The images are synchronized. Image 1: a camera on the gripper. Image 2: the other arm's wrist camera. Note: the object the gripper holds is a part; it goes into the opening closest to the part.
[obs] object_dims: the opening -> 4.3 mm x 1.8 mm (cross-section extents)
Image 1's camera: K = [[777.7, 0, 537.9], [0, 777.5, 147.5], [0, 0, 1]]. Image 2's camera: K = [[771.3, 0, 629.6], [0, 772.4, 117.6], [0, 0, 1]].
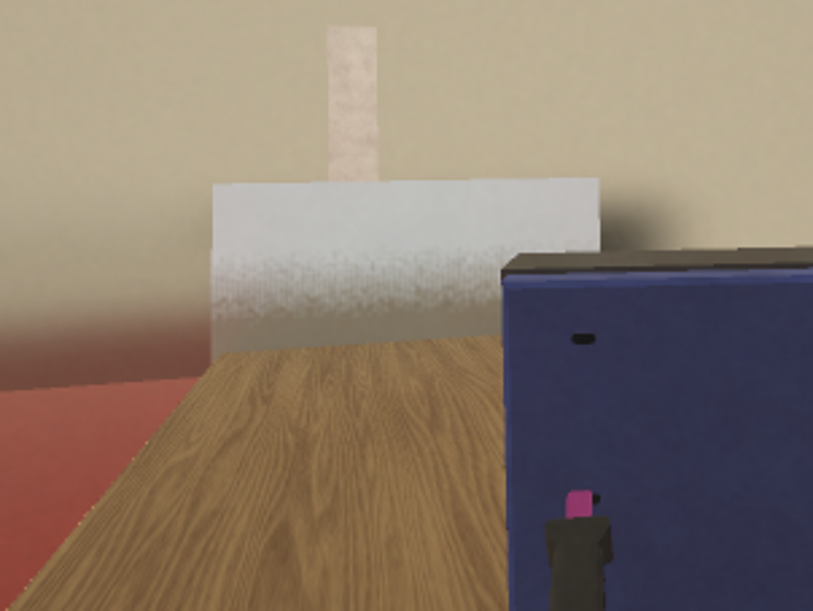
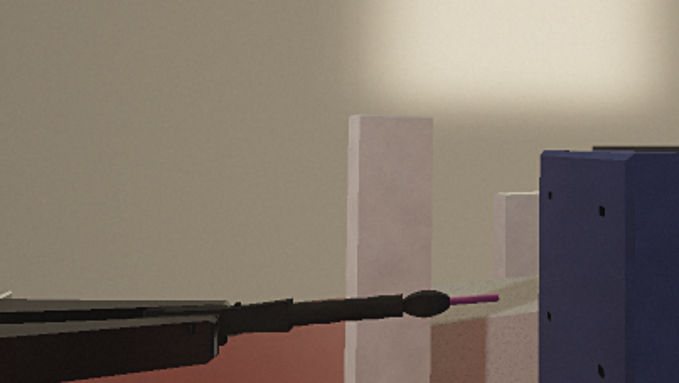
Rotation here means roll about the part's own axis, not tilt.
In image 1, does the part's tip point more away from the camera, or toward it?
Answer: Away
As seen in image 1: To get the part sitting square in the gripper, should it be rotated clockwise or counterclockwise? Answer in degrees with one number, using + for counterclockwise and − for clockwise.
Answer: -6
